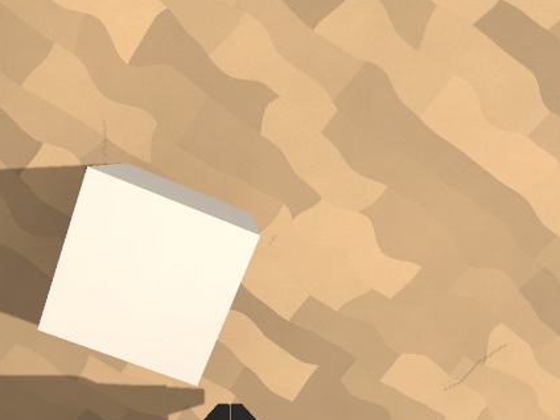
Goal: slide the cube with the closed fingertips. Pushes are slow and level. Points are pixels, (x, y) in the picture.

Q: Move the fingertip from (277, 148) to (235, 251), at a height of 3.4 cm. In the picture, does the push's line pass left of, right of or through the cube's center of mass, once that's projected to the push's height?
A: Right of it

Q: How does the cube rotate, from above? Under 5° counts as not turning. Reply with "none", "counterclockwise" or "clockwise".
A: clockwise
